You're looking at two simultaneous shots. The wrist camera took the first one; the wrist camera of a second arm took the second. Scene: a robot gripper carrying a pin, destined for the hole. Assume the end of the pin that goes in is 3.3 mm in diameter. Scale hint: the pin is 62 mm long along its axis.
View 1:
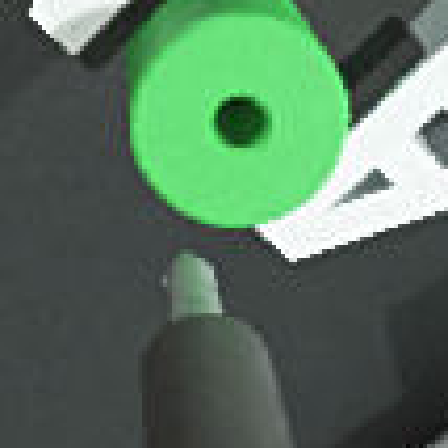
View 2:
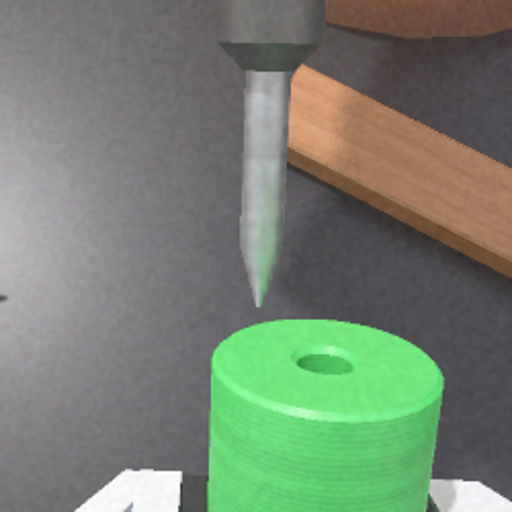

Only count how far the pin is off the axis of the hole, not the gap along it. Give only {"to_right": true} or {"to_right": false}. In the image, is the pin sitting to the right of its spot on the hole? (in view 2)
{"to_right": false}

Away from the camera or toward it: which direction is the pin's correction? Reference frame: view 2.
Toward the camera.

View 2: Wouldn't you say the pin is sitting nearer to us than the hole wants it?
No

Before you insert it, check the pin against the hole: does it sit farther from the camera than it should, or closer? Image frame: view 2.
Farther
